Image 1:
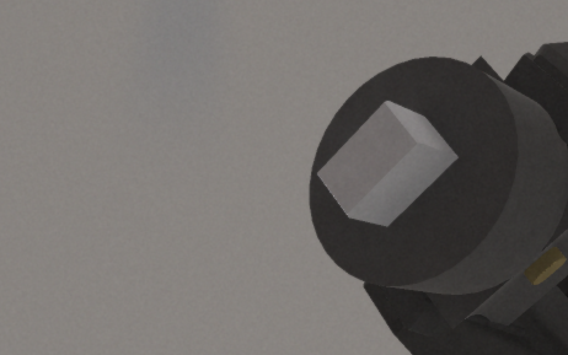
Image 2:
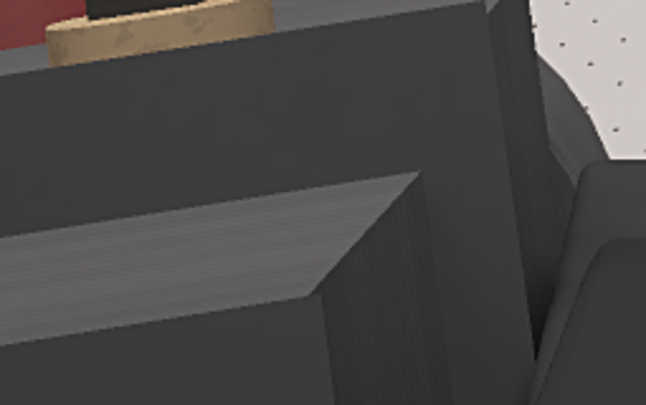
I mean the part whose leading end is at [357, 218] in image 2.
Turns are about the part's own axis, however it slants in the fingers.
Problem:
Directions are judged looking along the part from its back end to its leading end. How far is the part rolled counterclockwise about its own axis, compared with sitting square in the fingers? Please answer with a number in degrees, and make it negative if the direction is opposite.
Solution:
+7.9
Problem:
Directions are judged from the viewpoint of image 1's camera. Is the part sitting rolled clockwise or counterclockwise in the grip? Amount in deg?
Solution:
7.9° clockwise
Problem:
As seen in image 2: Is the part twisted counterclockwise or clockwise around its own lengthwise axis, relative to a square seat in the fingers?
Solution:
Counterclockwise
